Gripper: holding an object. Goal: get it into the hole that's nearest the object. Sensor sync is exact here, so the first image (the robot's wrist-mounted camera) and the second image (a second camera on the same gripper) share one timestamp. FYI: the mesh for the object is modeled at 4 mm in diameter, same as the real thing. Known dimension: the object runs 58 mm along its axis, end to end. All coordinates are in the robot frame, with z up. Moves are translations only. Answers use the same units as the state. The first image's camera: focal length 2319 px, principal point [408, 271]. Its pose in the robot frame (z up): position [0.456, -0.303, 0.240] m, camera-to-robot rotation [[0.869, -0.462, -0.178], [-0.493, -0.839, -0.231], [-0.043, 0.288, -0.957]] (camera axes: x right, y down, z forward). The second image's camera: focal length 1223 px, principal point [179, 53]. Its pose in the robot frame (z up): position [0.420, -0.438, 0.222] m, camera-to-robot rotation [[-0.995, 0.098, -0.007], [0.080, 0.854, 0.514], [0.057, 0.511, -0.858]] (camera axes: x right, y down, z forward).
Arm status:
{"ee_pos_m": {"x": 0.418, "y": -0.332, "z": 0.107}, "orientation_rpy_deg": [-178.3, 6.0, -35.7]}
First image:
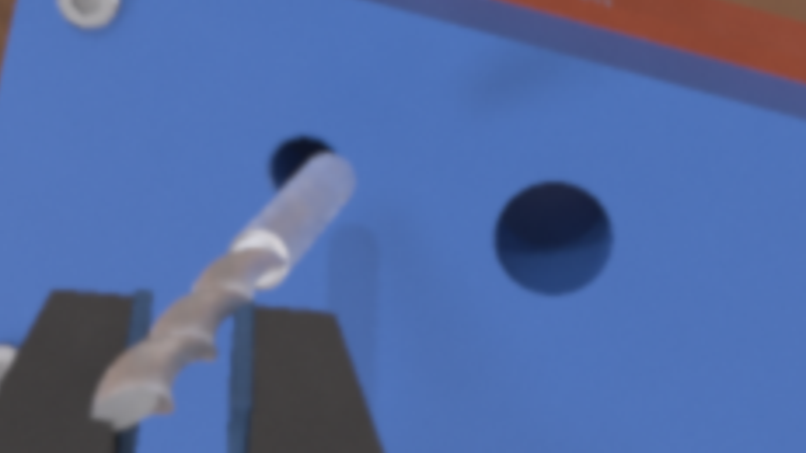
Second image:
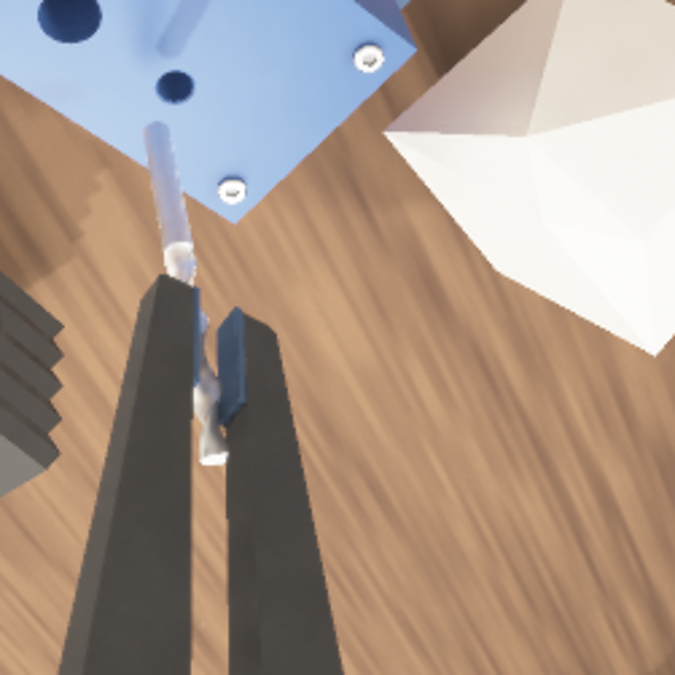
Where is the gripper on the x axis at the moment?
0.418 m
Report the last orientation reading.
[-178.3, 6.0, -35.7]
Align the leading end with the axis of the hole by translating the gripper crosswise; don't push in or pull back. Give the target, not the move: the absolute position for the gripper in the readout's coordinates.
{"x": 0.414, "y": -0.332, "z": 0.107}
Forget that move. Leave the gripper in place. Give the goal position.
{"x": 0.418, "y": -0.332, "z": 0.107}
